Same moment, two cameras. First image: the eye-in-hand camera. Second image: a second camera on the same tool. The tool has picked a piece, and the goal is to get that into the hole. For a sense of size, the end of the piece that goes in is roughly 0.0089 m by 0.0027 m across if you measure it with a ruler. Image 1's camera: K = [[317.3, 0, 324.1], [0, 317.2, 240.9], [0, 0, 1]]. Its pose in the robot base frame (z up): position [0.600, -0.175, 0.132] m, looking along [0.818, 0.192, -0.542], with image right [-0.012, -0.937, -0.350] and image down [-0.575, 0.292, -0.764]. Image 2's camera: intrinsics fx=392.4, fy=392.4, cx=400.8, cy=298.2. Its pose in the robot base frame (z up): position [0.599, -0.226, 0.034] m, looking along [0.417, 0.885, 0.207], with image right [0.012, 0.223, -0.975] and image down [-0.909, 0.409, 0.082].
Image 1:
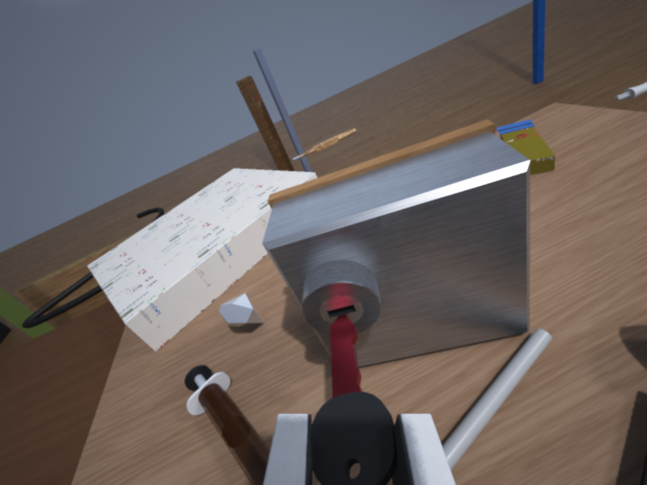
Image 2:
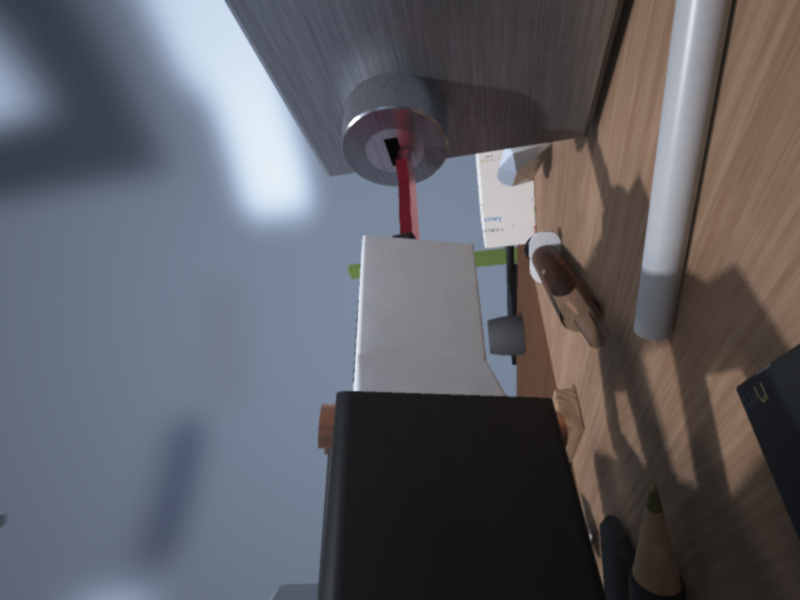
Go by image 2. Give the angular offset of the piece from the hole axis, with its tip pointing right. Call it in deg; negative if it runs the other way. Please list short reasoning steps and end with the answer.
Tip at (404, 153)
20 mm back along its center line: (408, 218)
If it were straight, that would be at (404, 219)
The difference has a component of 4.2 px right
At about 4.3 px/mm, that's 4.2 / 4.3 = 1.0 mm
Its rear end leans asin(1.0 / 20) = 3° that way, so its tip points left
Answer: -3

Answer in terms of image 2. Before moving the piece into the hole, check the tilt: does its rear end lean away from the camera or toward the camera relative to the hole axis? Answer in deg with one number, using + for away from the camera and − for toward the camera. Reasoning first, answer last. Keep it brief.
If it were straight, the piece would be seen about 46° from end-on
It's seen about 45° from end-on
Its rear end leans 46 - 45 = 1° toward the camera, so its tip points away from the camera
Answer: -1

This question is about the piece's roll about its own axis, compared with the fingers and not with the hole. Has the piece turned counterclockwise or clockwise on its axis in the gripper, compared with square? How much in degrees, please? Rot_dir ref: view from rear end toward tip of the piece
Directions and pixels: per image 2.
Counterclockwise, 24°
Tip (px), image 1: (343, 317)
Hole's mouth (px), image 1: (341, 311)
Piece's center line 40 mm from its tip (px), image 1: (353, 449)
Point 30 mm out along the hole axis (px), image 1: (345, 397)
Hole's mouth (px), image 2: (394, 152)
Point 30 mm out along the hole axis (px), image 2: (393, 255)
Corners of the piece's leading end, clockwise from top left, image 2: (398, 150), (408, 148), (411, 155), (401, 158)
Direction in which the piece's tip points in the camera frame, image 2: [-0.04, -0.91, 0.41]
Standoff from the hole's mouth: 0.7 mm
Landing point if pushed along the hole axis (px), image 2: (404, 151)
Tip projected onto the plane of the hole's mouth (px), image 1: (343, 316)
